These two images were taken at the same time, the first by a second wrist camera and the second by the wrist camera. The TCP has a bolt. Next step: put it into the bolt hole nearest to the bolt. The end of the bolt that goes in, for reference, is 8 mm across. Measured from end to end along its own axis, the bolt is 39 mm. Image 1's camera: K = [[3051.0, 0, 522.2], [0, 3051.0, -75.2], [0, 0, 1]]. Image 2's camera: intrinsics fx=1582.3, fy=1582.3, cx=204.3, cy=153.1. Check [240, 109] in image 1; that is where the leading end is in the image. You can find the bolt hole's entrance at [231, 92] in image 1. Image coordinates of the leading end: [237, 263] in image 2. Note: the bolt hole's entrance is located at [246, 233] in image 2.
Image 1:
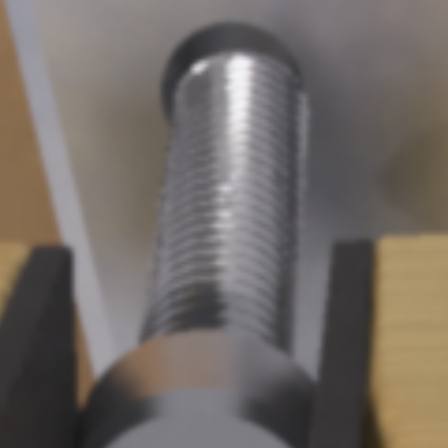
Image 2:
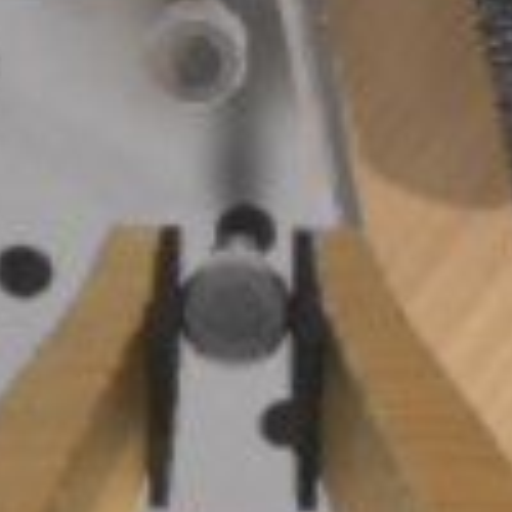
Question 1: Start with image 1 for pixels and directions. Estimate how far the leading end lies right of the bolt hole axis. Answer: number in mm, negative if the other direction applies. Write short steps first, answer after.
Leading end at [240, 109], bolt hole at [231, 92]
Gap along the axis ≈ 8.8 mm
Pushed straight in, it lands at [250, 90]
Its miss has a component of 18.3 px right
Scale that way ≈ 16.47 px/mm
Offset = 18.3 / 16.47 = 1.1 mm
Answer: 1.1
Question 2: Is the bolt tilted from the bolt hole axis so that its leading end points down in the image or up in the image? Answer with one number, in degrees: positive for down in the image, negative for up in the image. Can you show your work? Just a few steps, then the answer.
Leading end at [240, 109]
30 mm back along its center line: [211, 398]
If it were straight, that would be at [200, 194]
The difference has a component of 211.4 px down in the image
At about 20.32 px/mm, that's 211.4 / 20.32 = 10.4 mm
Its back end leans asin(10.4 / 30) = 20° that way, so its leading end points up in the image
Answer: -20
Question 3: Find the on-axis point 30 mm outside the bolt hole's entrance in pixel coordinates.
[192, 168]
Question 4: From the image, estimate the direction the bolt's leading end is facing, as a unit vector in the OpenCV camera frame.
[-0.04, -0.42, 0.91]
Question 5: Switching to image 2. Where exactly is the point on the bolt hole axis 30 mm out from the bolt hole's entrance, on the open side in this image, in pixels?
[245, 346]
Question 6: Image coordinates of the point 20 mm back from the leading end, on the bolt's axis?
[236, 285]
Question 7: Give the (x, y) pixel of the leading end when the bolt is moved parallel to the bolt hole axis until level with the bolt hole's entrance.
[237, 233]
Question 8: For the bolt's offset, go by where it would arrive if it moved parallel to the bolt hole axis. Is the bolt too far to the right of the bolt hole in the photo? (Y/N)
N
